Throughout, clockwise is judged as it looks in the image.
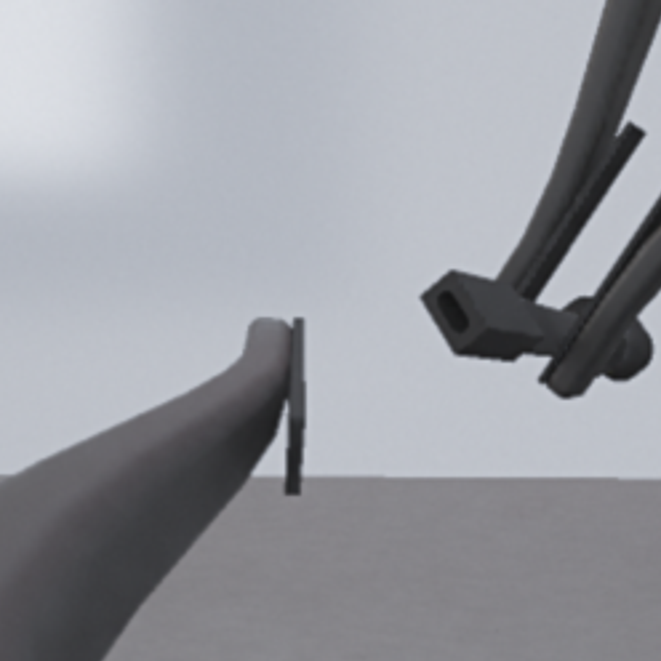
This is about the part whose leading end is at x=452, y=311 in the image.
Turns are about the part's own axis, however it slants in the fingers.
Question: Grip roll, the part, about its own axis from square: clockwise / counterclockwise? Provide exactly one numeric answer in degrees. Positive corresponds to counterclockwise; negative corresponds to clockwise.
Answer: -18.5

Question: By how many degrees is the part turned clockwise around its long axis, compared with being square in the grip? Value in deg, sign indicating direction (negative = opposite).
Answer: 18.5
